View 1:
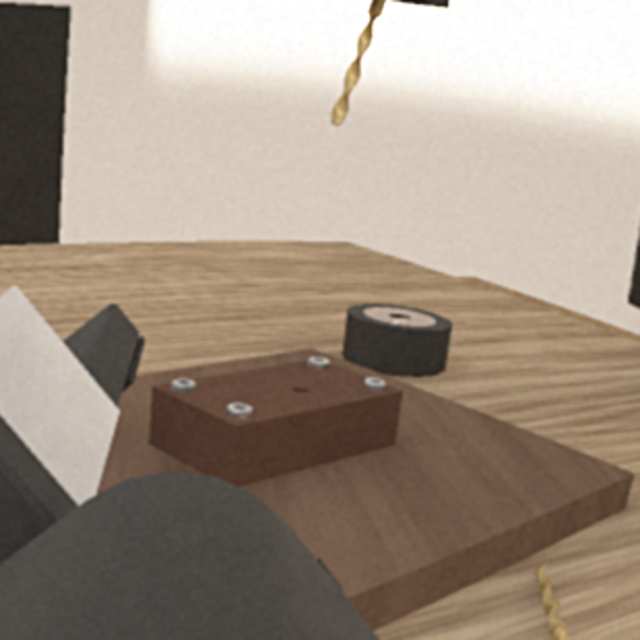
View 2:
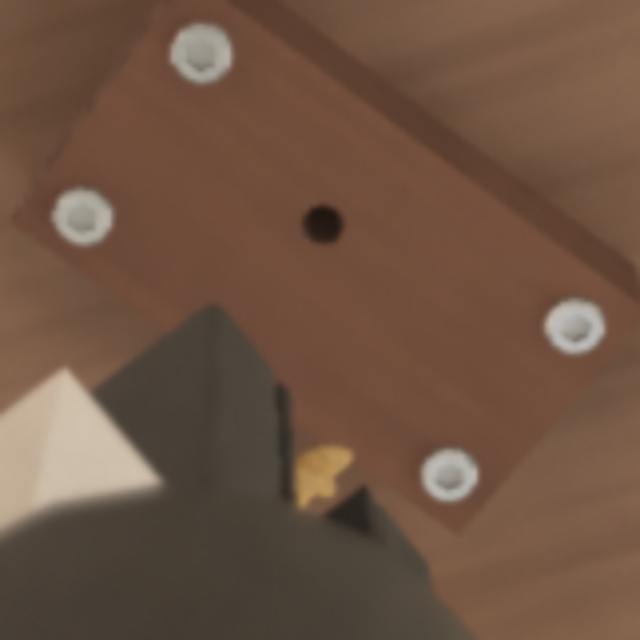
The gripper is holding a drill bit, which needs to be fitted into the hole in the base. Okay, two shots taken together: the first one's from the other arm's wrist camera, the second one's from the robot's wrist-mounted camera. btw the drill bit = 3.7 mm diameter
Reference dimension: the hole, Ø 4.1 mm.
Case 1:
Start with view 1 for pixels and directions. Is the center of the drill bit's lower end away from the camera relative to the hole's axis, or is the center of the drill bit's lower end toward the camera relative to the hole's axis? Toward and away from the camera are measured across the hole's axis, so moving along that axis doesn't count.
Toward

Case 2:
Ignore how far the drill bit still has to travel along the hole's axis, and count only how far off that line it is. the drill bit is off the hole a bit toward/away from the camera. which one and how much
toward, 3 mm

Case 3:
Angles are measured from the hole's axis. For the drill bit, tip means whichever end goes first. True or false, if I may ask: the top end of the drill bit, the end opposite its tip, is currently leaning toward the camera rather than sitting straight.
False

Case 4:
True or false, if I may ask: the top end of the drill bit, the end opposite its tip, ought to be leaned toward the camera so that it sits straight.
True

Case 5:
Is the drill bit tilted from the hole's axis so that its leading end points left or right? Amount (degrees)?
Left, 13°
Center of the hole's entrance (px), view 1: (300, 389)
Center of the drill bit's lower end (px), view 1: (335, 124)
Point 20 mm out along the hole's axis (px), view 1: (308, 313)
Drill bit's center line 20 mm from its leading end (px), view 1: (362, 47)
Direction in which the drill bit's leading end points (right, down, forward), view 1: [-0.32, 0.91, 0.25]
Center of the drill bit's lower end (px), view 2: (331, 463)
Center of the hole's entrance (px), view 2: (322, 225)
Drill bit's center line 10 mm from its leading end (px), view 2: (301, 488)
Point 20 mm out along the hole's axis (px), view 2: (317, 288)
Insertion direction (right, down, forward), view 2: [0.06, -0.41, 0.91]
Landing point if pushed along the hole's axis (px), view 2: (347, 205)
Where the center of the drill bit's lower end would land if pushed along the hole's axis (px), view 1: (307, 393)
